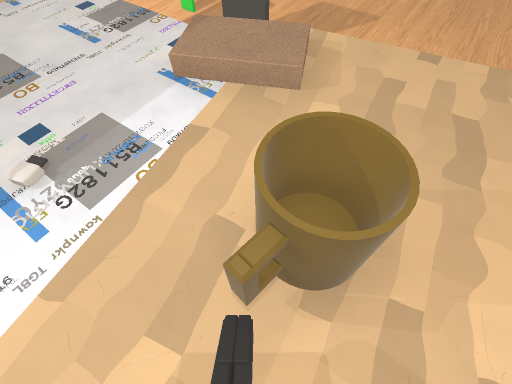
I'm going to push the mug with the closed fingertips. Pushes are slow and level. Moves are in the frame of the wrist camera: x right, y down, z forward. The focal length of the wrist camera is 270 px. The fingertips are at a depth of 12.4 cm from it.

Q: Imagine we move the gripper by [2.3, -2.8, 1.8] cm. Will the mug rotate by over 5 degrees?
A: No.
